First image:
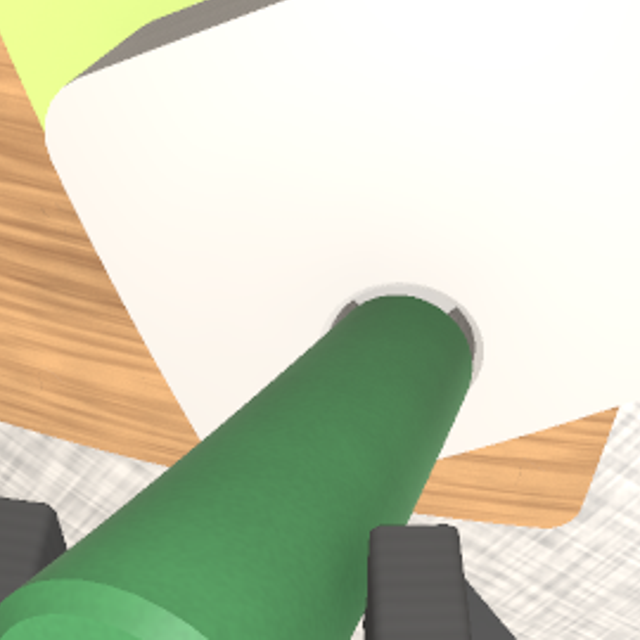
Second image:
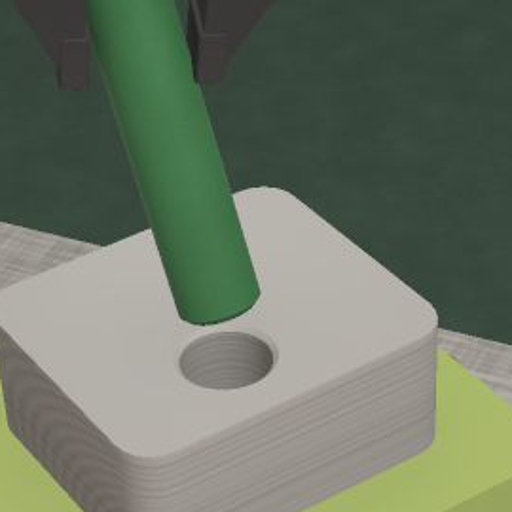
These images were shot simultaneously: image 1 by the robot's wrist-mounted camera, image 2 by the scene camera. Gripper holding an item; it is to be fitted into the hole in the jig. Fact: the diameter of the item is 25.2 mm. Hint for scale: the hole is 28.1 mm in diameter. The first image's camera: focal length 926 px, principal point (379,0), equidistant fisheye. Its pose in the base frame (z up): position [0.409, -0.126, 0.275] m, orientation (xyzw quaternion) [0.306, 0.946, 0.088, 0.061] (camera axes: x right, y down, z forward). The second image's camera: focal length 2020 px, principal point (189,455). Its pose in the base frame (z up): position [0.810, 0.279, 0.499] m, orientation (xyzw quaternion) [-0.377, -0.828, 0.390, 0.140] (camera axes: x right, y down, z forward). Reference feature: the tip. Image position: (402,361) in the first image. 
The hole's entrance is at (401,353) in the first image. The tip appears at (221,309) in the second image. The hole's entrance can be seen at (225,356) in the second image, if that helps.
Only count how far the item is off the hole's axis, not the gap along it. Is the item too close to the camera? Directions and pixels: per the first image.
Yes.

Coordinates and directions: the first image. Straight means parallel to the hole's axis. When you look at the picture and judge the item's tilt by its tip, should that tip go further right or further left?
The tip should go further left.

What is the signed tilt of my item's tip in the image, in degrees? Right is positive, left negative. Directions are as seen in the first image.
11°

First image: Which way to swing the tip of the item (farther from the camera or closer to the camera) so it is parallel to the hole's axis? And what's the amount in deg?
closer, 16°

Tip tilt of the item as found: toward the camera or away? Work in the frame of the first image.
As found, the tip is tilted 16° away from the camera.

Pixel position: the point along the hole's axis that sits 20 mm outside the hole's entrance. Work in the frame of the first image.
(396,416)

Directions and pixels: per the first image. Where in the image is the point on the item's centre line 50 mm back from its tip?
(318,473)

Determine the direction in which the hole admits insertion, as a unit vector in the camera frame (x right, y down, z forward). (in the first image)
[0.06, -0.20, 0.98]

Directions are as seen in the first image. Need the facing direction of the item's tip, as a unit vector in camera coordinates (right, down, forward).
[0.23, 0.09, 0.97]

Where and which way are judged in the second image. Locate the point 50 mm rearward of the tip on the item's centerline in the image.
(173,152)

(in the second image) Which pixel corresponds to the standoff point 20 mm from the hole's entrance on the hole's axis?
(222,302)

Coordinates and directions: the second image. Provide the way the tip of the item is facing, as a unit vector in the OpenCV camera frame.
[0.28, 0.86, 0.43]

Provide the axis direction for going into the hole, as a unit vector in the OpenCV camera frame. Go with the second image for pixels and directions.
[0.06, 0.75, 0.66]

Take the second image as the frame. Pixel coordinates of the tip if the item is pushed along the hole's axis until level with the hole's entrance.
(223,342)

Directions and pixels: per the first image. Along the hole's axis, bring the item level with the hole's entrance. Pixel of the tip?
(404,323)
